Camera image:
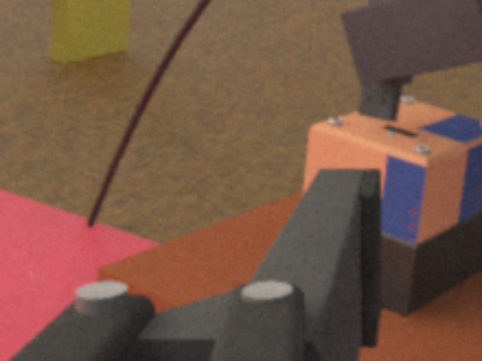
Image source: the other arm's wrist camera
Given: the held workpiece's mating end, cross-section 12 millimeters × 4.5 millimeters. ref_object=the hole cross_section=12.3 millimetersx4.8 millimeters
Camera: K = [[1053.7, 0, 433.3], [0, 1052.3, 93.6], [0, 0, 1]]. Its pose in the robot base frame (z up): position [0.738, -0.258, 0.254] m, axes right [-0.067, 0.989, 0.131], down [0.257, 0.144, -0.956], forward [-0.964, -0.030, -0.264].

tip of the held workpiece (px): (377, 118)
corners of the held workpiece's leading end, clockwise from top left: (357, 114), (365, 115), (397, 122), (389, 121)
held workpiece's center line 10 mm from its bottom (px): (382, 86)
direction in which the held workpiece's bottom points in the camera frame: [-0.17, 0.98, 0.03]
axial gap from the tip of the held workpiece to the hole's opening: 5 mm
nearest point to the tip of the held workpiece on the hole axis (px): (402, 117)
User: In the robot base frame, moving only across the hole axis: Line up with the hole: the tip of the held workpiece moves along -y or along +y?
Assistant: +y
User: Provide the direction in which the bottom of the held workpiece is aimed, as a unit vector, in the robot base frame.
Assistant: [0.24, -0.03, -0.97]
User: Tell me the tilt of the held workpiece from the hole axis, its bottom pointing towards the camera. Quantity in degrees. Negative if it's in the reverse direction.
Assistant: +13
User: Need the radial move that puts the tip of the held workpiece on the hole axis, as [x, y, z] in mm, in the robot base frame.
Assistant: [-4.9, 7.4, 0.0]
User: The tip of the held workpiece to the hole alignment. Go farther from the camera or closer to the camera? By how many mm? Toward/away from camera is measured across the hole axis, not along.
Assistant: Can't tell exactly from this view: probably between 3 mm closer and 7 mm farther. A closer look or another angle would help.
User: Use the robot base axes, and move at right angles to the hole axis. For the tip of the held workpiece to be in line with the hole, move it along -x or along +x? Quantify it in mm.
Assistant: Hard to tell from this view: somewhere between 9 mm -x and 0 mm. I'd look again from closer, or from another side.
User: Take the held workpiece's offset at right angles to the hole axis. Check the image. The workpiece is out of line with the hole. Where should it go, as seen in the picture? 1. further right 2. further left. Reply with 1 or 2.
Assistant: 1
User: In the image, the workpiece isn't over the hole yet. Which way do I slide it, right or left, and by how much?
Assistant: Right, 8 mm
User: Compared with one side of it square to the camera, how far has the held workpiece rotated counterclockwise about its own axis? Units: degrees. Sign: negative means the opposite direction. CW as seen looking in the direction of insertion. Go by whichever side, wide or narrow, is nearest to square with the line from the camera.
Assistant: -34
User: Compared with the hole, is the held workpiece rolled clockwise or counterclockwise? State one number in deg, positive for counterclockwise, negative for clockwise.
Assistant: -2
